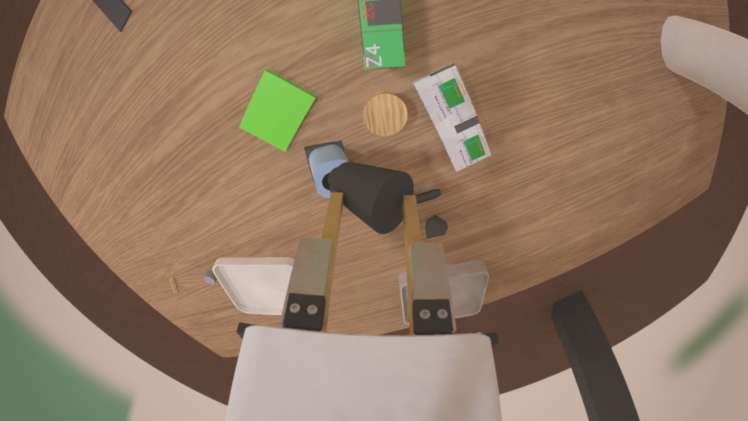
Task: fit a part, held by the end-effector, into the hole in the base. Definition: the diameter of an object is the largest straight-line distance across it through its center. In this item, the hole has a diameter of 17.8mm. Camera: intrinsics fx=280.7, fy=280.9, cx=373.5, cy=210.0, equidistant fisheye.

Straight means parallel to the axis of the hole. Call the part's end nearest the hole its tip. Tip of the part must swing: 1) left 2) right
2
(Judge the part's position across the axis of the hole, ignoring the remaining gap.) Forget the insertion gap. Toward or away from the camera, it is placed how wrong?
Too much toward the camera
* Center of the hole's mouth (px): (332, 181)
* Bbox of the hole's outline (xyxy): [321, 172, 342, 190]
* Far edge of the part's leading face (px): (338, 185)
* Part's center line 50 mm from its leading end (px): (386, 200)
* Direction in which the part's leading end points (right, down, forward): [-0.74, -0.37, 0.56]
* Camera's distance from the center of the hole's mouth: 24.0 cm
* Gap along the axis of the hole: 2.0 cm
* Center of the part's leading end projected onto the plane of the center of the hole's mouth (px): (332, 166)
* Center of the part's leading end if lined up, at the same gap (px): (336, 192)
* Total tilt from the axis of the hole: 30°
